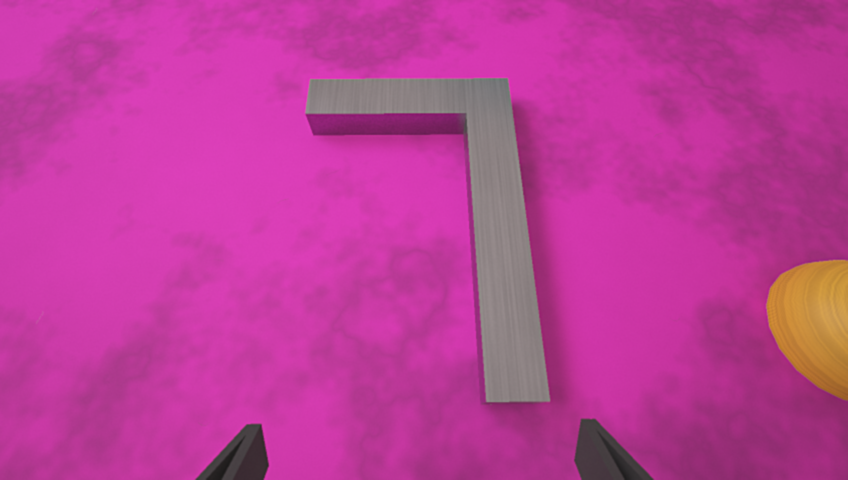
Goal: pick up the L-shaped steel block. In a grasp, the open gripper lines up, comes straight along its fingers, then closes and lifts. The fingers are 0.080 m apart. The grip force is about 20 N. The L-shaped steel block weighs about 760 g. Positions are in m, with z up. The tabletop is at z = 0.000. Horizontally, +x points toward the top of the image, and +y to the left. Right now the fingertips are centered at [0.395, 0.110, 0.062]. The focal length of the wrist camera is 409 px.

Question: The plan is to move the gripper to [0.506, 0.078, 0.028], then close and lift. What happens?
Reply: The fingers miss it, and close on air.

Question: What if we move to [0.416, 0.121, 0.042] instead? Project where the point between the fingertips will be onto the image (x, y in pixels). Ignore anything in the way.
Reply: [390, 368]

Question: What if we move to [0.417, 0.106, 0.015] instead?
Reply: [434, 374]

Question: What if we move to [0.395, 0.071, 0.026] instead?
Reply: [539, 438]
